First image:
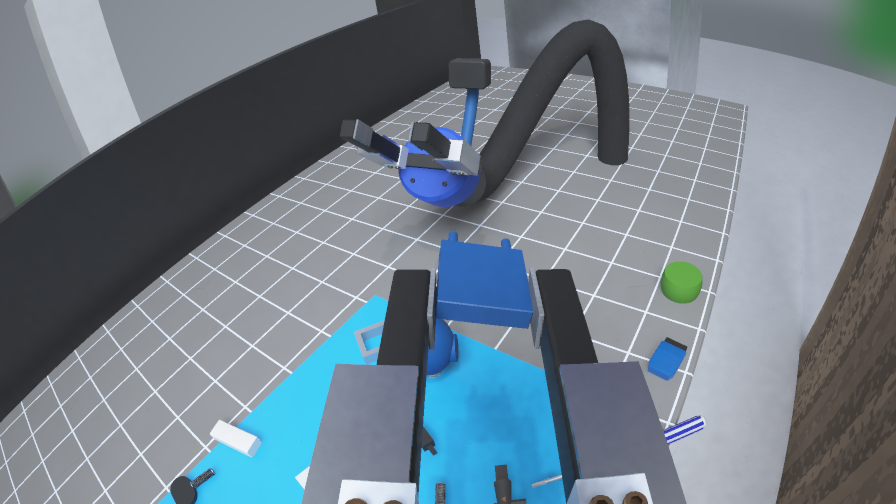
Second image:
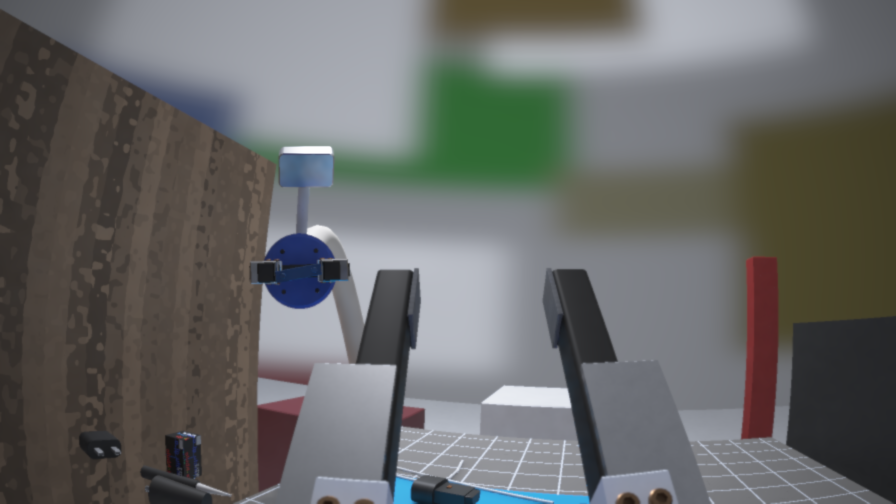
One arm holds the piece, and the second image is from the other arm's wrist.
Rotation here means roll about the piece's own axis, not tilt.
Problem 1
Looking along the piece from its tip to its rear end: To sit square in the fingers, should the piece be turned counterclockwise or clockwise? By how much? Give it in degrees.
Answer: clockwise, 8.8°

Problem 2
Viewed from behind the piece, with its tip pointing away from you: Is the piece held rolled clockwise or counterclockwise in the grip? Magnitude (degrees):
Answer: clockwise, 8.8°

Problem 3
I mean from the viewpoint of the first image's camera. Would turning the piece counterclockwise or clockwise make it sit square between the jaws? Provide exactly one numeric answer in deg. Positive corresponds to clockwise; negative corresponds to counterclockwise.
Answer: -8.8
